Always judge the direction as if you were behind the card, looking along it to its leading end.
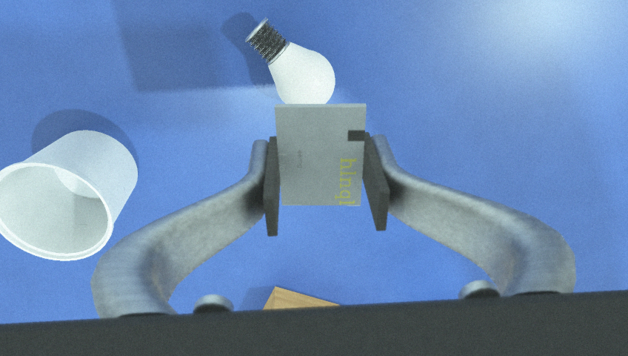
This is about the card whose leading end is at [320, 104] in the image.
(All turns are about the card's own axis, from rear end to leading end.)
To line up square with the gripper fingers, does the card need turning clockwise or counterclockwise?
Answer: Clockwise
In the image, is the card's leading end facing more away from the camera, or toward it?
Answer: Toward
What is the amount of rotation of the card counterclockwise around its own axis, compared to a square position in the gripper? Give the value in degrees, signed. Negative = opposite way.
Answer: 4
